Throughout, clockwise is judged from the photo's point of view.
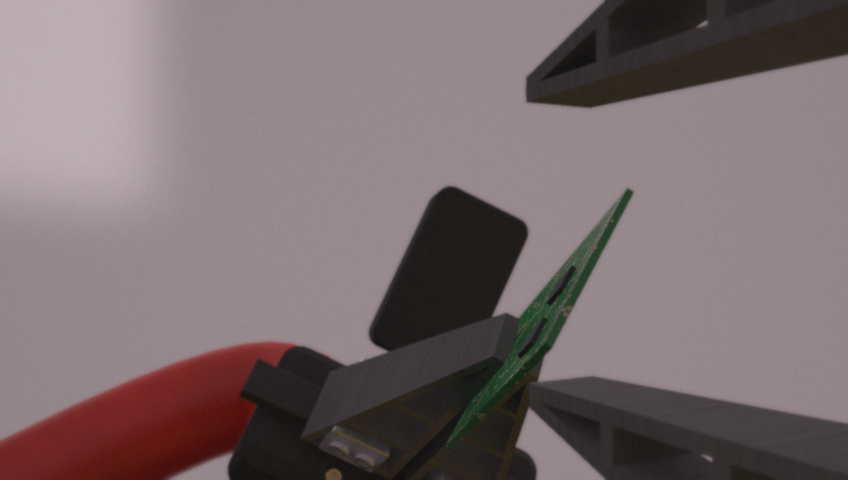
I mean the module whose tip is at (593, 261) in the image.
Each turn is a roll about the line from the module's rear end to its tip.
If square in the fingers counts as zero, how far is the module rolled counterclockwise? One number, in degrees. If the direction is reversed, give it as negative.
-10.6
